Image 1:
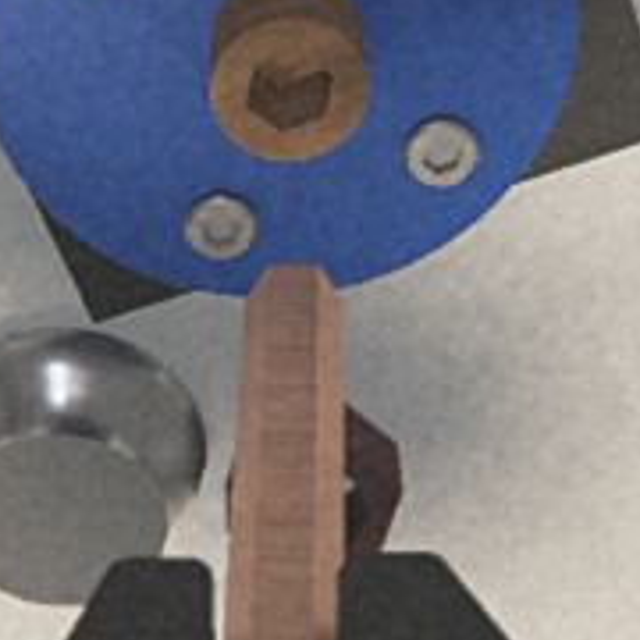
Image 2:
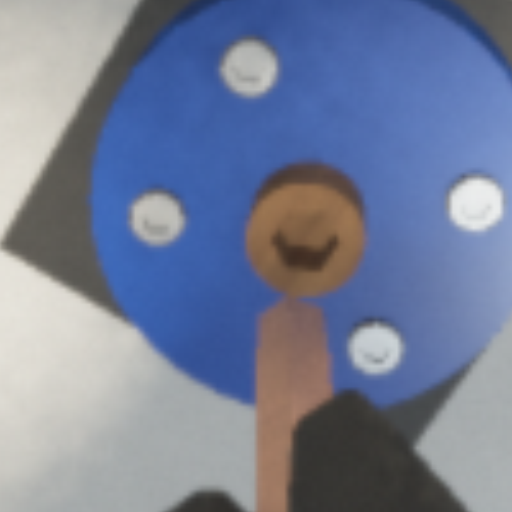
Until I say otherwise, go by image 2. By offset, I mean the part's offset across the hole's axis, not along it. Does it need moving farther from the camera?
Yes.
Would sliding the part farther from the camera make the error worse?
No
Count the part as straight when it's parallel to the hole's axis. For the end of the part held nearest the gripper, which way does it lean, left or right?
right
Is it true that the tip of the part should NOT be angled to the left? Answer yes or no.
yes
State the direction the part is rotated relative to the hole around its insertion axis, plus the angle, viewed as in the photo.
clockwise, 20°
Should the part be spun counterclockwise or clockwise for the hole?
Counterclockwise
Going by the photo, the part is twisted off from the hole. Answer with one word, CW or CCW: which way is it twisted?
CW
